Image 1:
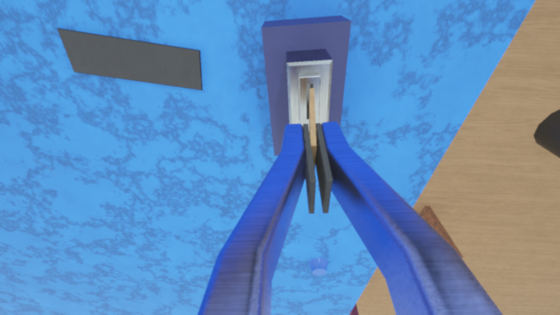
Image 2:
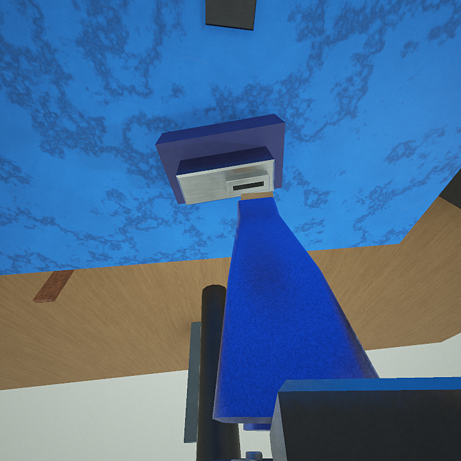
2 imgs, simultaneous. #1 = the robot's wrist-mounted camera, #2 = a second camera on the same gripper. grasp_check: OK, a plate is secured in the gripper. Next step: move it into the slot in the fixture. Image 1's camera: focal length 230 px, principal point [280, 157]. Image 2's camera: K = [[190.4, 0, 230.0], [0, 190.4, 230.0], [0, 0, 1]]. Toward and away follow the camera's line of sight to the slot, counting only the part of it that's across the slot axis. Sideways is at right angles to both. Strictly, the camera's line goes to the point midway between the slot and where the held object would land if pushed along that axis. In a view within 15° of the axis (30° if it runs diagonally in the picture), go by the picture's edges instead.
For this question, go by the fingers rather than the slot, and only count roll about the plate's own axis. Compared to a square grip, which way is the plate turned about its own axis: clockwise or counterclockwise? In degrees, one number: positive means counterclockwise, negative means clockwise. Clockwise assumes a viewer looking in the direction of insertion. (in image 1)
0
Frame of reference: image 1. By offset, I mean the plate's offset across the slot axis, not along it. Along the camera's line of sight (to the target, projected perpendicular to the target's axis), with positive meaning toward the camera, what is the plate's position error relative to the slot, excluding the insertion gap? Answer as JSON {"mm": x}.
{"mm": 3.8}
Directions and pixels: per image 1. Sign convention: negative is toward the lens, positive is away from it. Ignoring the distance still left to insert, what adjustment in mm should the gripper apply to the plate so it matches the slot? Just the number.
3.8
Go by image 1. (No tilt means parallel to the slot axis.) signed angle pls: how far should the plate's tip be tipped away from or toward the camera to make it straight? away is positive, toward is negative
+9°
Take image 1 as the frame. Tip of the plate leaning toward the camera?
Yes
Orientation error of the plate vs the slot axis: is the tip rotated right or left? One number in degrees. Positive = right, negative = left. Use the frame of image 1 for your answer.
+7
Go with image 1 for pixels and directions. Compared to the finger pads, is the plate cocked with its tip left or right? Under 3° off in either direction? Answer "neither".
right
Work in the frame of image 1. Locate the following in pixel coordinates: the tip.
[311, 105]
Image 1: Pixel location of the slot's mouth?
[309, 102]
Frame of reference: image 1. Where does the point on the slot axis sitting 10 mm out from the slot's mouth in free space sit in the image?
[311, 109]
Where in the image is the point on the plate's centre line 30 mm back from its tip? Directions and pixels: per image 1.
[312, 142]
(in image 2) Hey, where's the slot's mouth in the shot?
[248, 186]
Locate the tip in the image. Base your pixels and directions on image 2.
[256, 193]
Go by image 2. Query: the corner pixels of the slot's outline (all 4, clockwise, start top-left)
[232, 186], [263, 181], [263, 185], [233, 190]
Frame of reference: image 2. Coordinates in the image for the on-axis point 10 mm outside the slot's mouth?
[250, 193]
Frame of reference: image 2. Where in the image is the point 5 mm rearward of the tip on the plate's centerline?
[256, 197]
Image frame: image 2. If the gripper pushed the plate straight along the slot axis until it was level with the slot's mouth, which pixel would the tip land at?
[253, 185]
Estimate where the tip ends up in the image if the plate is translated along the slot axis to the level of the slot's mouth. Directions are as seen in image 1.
[309, 96]
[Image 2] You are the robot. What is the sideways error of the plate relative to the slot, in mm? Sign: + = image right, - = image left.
+3.8 mm
